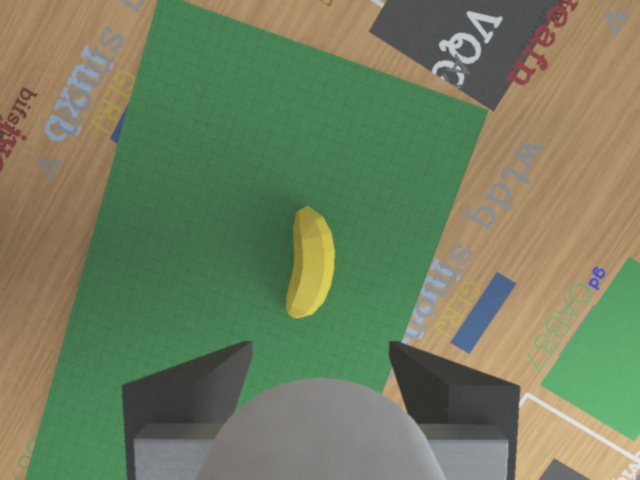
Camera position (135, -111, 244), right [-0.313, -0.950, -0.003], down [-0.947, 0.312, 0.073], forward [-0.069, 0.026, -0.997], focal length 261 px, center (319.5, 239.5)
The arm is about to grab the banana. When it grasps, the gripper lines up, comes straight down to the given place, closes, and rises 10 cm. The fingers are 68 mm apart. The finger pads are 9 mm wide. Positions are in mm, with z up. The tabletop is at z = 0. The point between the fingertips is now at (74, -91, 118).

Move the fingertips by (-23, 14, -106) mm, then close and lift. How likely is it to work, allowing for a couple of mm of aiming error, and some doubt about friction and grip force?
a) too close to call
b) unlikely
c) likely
b

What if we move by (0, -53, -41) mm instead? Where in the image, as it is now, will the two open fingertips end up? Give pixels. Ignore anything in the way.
(345, 293) and (449, 293)

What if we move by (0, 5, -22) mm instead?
(254, 332) and (371, 333)

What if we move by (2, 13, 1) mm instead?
(226, 353) and (363, 354)

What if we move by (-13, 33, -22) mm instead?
(216, 368) and (331, 368)
